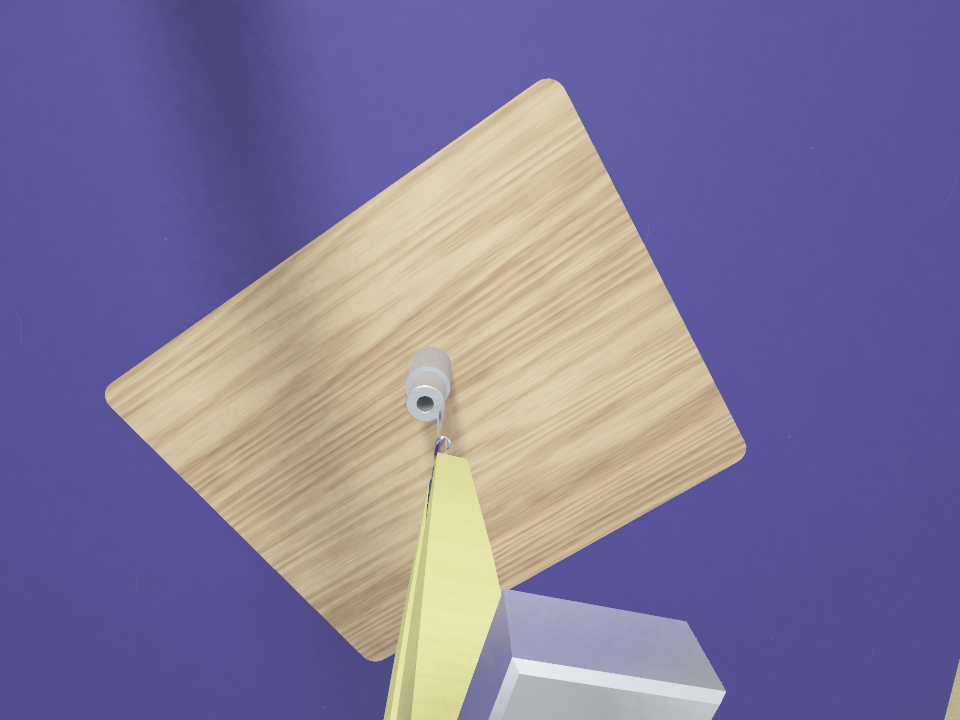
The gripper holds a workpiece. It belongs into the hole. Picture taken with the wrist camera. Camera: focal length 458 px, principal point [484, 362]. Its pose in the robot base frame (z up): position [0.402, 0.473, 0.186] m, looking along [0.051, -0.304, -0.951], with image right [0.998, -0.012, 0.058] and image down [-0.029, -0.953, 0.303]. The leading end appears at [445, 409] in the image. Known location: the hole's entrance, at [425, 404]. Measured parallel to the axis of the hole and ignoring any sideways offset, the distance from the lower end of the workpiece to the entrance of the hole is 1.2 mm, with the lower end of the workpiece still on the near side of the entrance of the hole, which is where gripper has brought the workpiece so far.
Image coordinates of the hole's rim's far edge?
[424, 412]
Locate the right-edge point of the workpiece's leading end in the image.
[450, 410]
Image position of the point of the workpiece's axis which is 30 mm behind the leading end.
[443, 440]
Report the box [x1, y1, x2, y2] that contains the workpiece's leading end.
[440, 404, 450, 414]
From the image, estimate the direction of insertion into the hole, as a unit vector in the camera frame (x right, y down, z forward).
[-0.06, -0.30, 0.95]
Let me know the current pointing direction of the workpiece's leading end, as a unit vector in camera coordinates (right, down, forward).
[-0.06, -0.27, 0.96]
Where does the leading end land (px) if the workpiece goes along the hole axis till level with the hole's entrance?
[445, 408]
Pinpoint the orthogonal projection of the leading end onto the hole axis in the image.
[424, 405]
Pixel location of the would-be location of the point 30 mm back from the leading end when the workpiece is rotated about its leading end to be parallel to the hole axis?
[443, 443]
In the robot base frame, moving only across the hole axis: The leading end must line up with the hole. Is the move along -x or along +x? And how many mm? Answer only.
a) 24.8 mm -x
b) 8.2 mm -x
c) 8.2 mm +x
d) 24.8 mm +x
b
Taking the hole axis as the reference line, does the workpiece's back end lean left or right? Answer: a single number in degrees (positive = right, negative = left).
0
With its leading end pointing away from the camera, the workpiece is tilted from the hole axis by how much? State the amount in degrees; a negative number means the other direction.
2
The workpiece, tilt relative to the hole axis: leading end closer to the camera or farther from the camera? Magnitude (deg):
Farther, 2 deg
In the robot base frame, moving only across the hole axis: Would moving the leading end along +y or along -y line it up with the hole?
+y
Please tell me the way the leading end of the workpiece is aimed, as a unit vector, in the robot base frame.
[0.00, -0.04, -1.00]
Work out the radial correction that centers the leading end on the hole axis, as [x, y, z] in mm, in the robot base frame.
[-8.2, 2.2, 0.0]
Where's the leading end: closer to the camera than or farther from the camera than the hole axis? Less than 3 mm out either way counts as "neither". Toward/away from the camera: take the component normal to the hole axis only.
neither
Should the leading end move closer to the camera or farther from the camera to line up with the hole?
Closer
